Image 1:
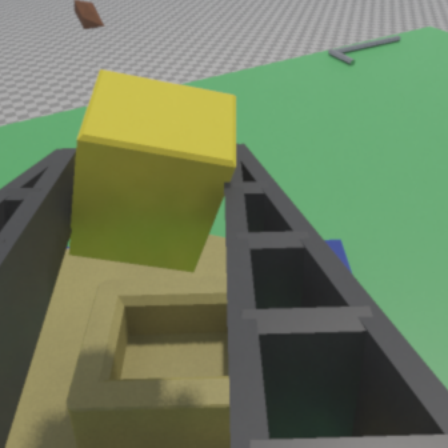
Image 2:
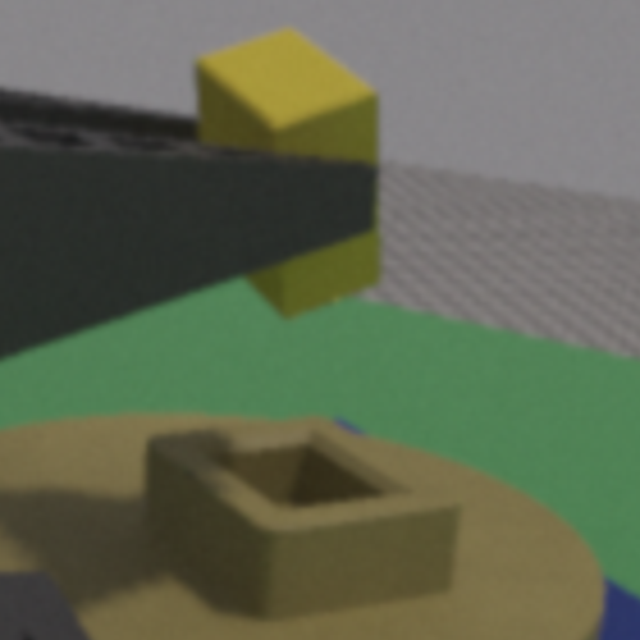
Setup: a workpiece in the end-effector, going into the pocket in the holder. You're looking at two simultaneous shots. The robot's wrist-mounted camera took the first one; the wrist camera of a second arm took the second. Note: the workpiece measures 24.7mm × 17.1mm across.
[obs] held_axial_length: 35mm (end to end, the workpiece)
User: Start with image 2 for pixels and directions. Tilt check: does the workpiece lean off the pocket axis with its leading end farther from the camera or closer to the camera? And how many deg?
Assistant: farther, 21°
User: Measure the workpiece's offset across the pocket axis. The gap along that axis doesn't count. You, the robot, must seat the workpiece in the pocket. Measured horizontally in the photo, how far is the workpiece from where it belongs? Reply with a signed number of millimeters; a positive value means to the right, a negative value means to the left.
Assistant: -3 mm
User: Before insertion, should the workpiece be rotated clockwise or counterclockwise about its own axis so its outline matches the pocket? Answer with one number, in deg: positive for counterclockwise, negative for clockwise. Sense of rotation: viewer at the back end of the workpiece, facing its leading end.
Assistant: 0
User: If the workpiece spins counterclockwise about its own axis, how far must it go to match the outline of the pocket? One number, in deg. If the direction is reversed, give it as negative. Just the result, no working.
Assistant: 0
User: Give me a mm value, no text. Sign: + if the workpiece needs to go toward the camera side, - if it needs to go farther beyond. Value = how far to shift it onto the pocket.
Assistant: 5
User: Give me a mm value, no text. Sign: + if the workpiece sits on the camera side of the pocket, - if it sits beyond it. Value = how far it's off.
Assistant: -5
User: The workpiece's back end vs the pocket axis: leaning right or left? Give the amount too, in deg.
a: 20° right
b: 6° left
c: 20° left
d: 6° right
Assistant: b
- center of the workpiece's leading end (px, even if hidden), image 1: (138,228)
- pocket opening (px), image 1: (174,333)
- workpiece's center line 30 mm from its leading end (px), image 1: (160,132)
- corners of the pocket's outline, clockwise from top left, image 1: (123,301), (231,298), (234,370), (108,373)
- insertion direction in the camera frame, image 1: [0.02, 0.90, 0.43]
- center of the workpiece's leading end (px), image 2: (293,267)
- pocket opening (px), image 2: (297,467)
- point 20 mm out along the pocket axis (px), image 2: (307,349)
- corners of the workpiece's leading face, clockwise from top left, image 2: (215,248), (299,218), (374,286), (286,320)
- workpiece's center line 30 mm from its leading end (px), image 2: (284,100)
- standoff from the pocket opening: 32 mm
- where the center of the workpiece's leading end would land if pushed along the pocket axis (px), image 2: (279,456)
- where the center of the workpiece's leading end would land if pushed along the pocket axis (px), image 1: (151,334)
